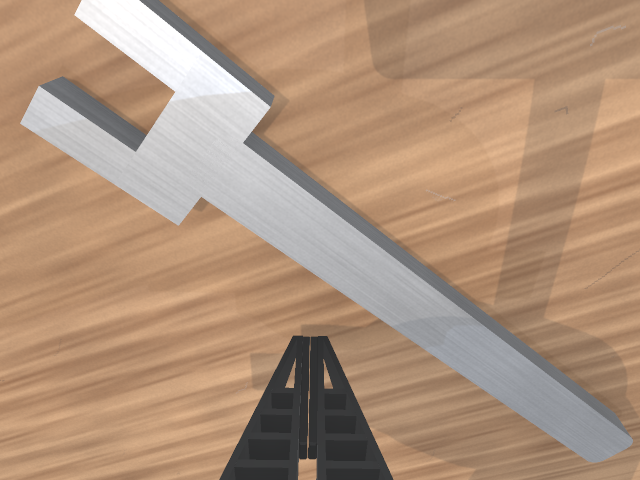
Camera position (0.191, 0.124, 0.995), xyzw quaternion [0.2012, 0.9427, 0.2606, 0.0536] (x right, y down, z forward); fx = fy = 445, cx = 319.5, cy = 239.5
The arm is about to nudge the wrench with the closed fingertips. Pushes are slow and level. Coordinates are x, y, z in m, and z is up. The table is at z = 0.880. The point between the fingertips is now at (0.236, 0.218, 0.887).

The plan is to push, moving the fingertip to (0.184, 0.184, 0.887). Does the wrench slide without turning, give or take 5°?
No
